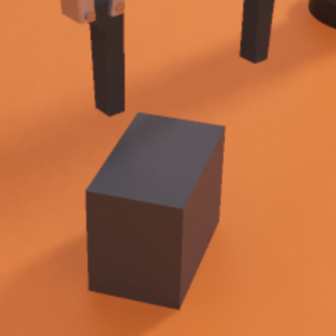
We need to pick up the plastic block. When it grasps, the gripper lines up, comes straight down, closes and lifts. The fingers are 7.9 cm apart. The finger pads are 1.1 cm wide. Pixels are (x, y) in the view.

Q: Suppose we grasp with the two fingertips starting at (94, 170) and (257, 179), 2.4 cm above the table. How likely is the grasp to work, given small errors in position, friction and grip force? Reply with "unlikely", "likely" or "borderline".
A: borderline
